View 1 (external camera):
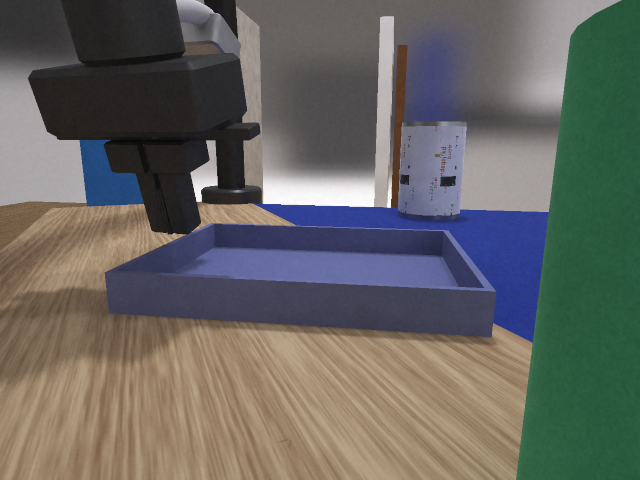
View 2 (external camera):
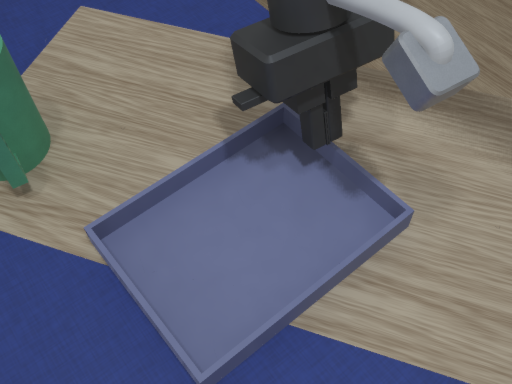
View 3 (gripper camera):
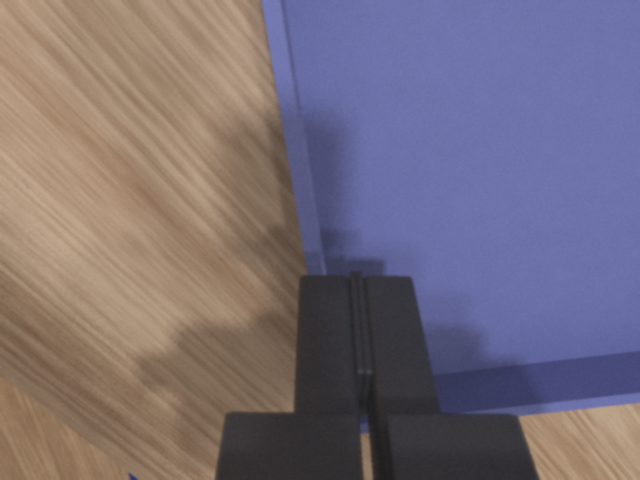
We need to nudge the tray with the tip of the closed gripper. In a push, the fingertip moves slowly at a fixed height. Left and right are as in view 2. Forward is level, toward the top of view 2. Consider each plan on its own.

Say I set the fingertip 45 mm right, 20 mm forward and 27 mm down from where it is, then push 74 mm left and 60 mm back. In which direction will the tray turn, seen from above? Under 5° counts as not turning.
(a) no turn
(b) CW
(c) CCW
a

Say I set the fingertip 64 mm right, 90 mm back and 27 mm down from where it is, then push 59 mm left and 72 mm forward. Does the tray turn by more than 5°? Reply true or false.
true

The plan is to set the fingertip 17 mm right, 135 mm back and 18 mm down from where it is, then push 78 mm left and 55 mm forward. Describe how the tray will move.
It slides, and turns clockwise by about 15° (seen from above).

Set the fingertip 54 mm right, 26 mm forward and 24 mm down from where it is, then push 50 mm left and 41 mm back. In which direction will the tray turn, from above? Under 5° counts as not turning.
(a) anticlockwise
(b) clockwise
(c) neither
c

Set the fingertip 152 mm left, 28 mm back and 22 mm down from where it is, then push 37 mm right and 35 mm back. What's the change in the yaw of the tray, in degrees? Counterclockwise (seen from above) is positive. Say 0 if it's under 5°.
11

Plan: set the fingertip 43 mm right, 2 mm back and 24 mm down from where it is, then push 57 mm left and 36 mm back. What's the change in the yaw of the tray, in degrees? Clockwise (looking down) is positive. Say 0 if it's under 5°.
0

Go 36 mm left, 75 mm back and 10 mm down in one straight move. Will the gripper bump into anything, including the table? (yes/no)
no

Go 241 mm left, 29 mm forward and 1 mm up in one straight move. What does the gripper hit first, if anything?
The mug
